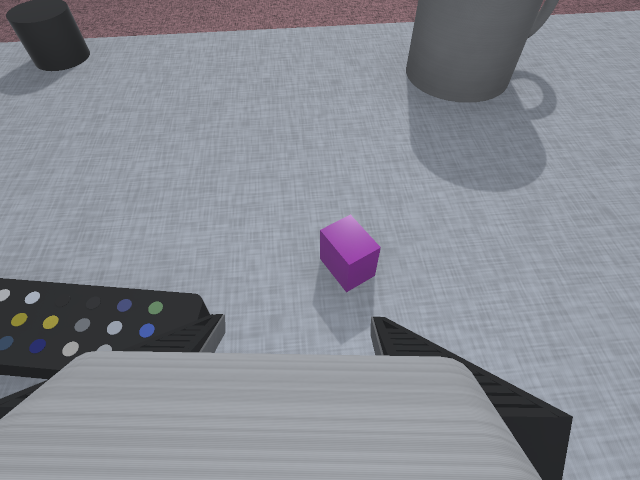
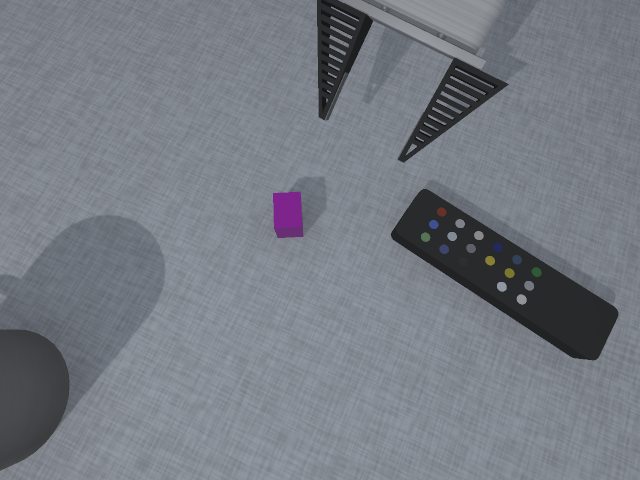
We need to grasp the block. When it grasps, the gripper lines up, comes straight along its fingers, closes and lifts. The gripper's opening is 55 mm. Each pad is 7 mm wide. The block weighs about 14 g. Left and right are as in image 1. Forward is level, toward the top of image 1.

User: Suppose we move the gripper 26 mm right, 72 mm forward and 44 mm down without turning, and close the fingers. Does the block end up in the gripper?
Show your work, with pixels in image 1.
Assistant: Open fingertips: [303, 242] and [398, 243]
Their height above the table: 10 mm
Way in: clear.
The fingers overlap it by 31 mm from their tips.
Width at the pads: 31 mm
Once gripped, the pads press on it head-on.
Weight: about 14 g
Center of mass: [348, 253]
The pads can hold that.
Answer: Yes.

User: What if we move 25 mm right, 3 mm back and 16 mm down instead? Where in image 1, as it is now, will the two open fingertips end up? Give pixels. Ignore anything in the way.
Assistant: [293, 346] and [428, 349]

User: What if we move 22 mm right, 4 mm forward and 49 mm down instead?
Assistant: [292, 360] and [406, 362]

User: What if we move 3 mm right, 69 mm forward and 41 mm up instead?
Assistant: [238, 120] and [375, 121]
